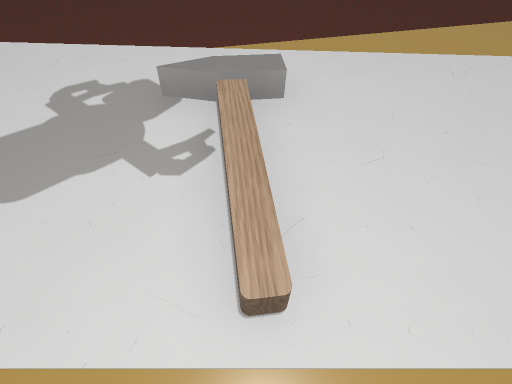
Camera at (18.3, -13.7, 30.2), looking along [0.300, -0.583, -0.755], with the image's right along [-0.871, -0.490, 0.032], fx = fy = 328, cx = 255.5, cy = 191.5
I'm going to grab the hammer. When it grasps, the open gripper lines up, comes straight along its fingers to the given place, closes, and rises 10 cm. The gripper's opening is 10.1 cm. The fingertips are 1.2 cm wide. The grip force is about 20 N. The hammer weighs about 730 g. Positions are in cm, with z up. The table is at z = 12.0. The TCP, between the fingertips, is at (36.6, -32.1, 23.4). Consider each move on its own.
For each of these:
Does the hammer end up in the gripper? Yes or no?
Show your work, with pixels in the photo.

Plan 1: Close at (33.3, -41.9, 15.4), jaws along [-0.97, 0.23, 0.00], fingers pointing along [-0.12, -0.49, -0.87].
Open fingertips: (223, 29) and (300, 64)
Their height above the table: 3.4 cm
Way in: clear.
Between the pads: nothing. They close 0.1 cm short of it.
Answer: No

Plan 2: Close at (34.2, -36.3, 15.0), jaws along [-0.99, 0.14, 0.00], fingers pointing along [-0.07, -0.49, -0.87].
Open fingertips: (180, 52) and (265, 90)
Their height above the table: 3.0 cm
Way in: clear.
The fingers overlap it by 0.3 cm from their tips.
They meet a corner or a slope.
That's too steep for friction to hold.
Answer: No
